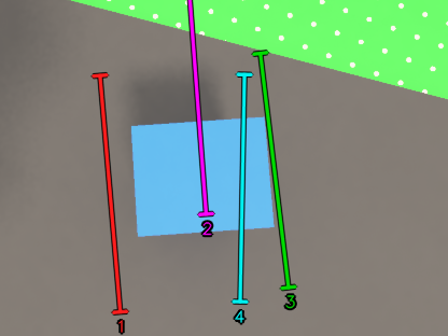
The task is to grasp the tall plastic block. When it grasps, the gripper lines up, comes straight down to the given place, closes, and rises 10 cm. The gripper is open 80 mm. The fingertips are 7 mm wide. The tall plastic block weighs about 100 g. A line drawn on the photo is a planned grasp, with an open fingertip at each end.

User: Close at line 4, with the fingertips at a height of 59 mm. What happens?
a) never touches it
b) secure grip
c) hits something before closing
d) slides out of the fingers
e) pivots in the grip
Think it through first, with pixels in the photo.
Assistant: Open fingertips: (240, 301) and (244, 74)
Way in: clear.
The fingers overlap it by 30 mm from their tips.
Width at the pads: 32 mm
Once gripped, the pads press on it head-on.
Weight: about 100 g
Center of mass: (196, 186), 17 mm horizontally from the middle of where it's gripped
The pads can hold that.
Answer: b
